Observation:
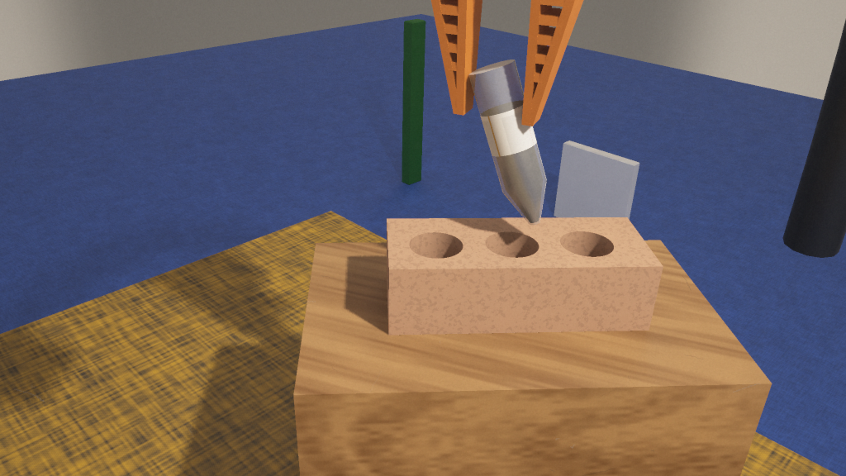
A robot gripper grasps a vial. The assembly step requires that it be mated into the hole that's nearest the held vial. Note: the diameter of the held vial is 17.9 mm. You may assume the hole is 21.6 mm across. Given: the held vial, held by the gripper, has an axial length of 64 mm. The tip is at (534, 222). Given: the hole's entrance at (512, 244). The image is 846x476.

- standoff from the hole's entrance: 8.0 mm
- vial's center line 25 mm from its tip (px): (518, 165)
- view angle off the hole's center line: 62°
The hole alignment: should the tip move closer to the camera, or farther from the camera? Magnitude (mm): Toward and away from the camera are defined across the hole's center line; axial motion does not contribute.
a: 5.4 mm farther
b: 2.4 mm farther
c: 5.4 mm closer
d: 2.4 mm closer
c
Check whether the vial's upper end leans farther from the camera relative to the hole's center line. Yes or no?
yes
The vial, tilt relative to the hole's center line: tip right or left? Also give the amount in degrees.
20° right
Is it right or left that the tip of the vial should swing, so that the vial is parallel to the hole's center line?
left
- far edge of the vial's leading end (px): (535, 220)
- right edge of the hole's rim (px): (539, 247)
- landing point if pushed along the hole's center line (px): (532, 240)
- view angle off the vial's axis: 70°
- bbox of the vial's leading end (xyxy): [529, 220, 540, 225]
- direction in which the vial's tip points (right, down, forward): [0.30, 0.90, 0.32]
